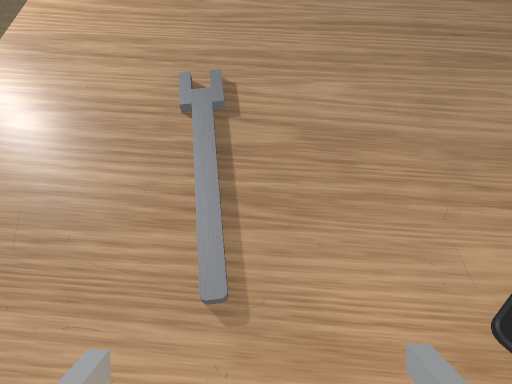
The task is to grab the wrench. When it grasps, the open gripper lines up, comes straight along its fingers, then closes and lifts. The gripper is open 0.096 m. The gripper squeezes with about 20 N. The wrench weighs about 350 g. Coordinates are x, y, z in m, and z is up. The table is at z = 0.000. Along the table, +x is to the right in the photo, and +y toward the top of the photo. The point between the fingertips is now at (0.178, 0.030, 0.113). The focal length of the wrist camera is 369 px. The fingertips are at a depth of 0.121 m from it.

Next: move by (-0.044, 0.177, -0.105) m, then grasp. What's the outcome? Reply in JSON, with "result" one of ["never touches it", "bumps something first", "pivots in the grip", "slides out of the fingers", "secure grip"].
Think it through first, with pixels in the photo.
Open fingertips: (145, 142) and (262, 140)
Their height above the table: 0.008 m
Way in: clear.
The fingers overlap it by 0.006 m from their tips.
Width at the pads: 0.018 m
Once gripped, the pads press on it about 10° from head-on.
Weight: about 350 g
Center of mass: (205, 157)
The pads can hold that.
Answer: {"result": "secure grip"}

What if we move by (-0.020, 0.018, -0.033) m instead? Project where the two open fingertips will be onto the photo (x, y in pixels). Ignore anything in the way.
(100, 325) and (323, 321)

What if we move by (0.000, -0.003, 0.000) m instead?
(110, 369) and (406, 363)
